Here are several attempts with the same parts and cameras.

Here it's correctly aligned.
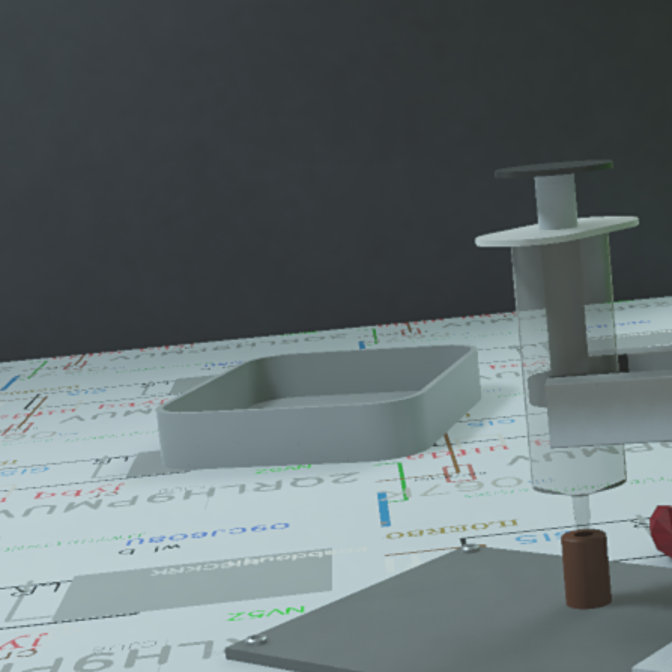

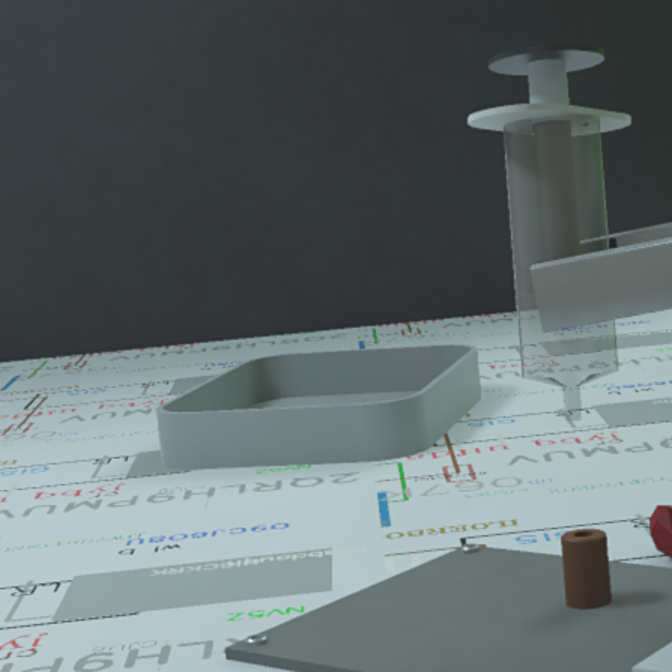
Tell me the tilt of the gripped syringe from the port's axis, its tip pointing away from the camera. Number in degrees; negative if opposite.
-11

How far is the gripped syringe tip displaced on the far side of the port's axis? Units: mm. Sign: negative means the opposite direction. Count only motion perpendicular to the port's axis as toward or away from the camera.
-2.4
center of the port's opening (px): (583, 534)

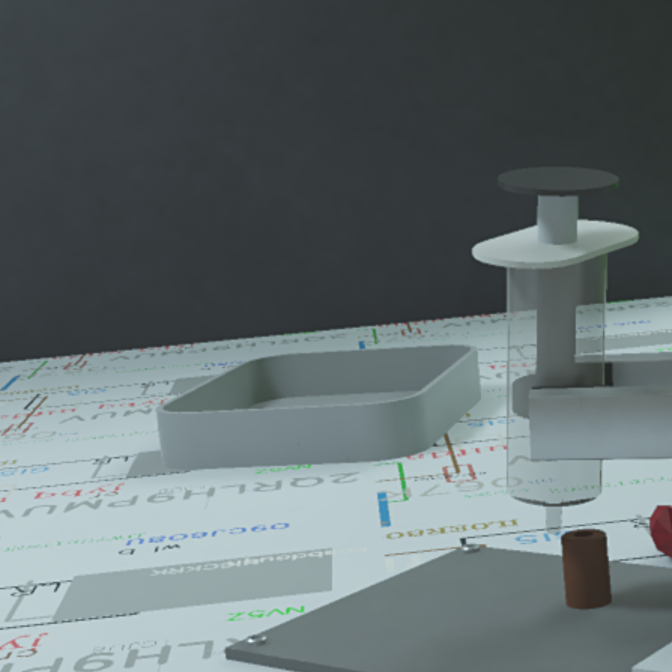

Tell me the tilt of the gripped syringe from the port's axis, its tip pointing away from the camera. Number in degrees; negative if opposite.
8

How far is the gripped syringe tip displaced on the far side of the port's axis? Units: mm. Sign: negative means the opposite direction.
3.0
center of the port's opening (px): (583, 534)

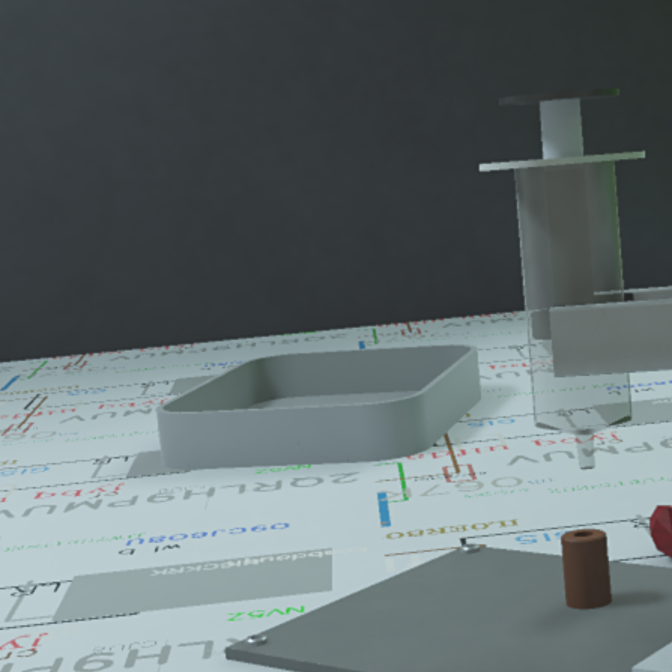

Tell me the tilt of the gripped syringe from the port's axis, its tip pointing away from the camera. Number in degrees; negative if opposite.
-3

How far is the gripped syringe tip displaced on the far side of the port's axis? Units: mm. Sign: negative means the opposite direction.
-9.3
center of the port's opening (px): (583, 534)

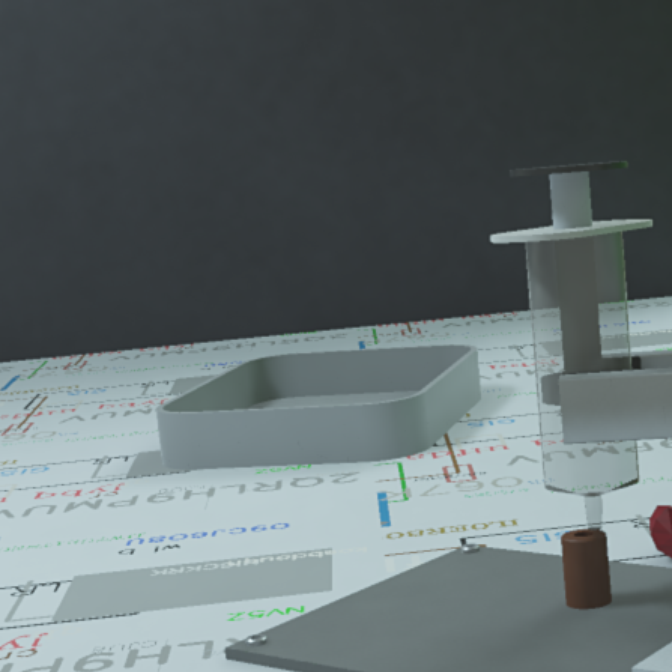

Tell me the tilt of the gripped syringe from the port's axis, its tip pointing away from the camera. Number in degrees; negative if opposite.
-2

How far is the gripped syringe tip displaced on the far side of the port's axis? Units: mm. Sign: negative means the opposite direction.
-0.2
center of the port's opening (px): (583, 534)

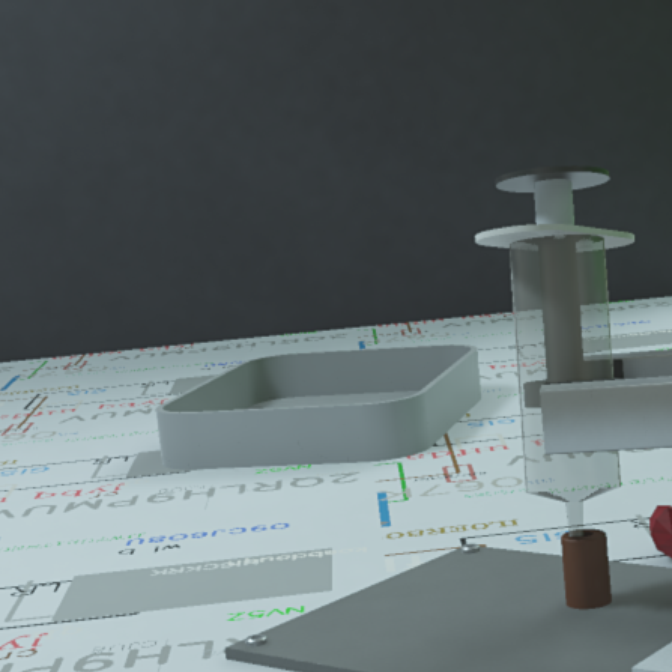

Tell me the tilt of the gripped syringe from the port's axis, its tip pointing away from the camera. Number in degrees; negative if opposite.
-13

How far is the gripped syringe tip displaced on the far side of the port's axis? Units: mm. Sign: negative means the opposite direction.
-3.1
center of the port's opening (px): (583, 534)

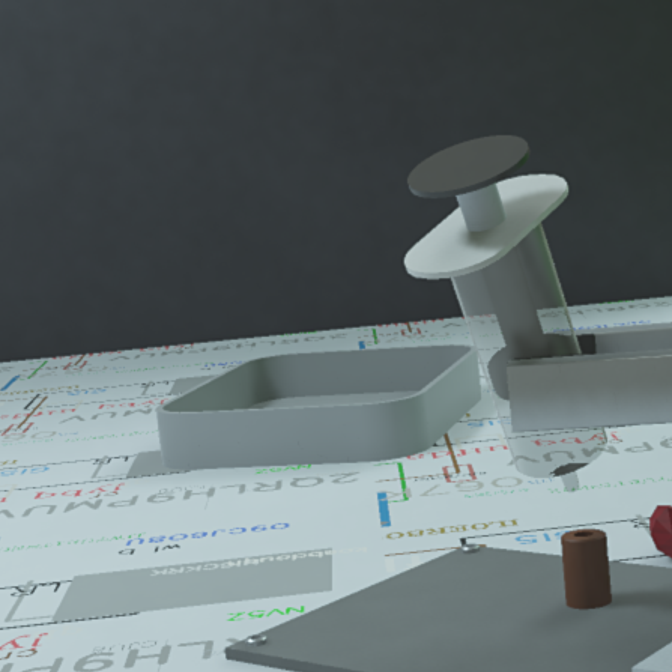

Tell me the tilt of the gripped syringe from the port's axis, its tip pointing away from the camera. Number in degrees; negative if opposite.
18

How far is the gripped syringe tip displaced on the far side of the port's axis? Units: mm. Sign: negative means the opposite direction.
1.1
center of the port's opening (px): (583, 534)
